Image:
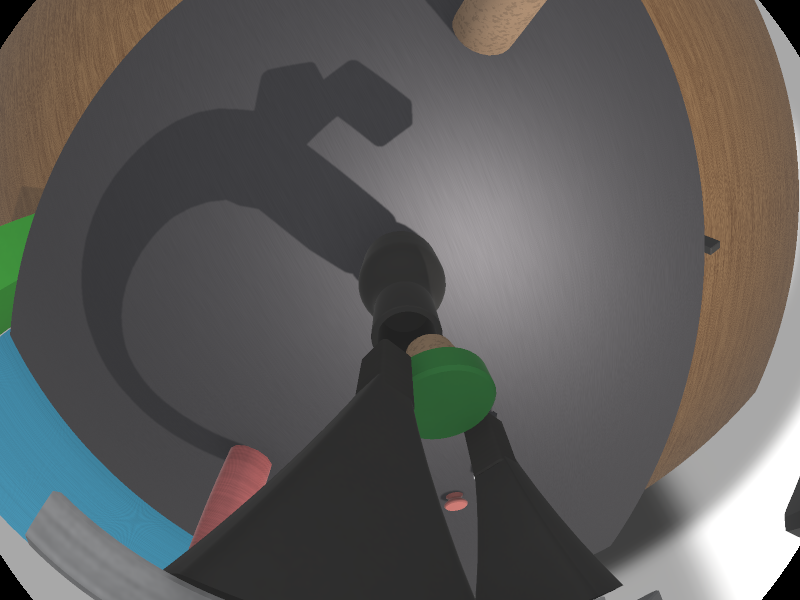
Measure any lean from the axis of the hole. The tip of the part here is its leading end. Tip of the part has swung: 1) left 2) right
1
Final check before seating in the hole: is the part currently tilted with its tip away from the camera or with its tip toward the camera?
It is tilted with its tip 4° toward the camera.
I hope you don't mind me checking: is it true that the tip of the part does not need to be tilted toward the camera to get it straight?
Yes
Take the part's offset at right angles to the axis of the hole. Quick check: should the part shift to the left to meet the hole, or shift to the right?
It should shift to the left.
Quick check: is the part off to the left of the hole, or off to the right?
It's off to the right.
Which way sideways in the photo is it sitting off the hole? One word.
right
